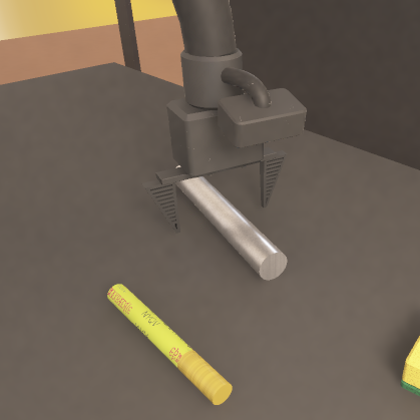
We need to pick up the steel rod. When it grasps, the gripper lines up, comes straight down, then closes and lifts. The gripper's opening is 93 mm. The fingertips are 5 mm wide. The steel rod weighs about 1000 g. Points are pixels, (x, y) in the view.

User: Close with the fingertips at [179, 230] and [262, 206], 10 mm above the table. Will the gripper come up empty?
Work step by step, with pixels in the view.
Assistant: Way in: clear.
The fingers overlap it by 19 mm from their tips.
Width at the pads: 28 mm
Once gripped, the pads press on it head-on.
Weight: about 1000 g
Center of mass: [222, 214], 1 mm horizontally from the middle of where it's gripped
The pads can hold that.
Answer: No
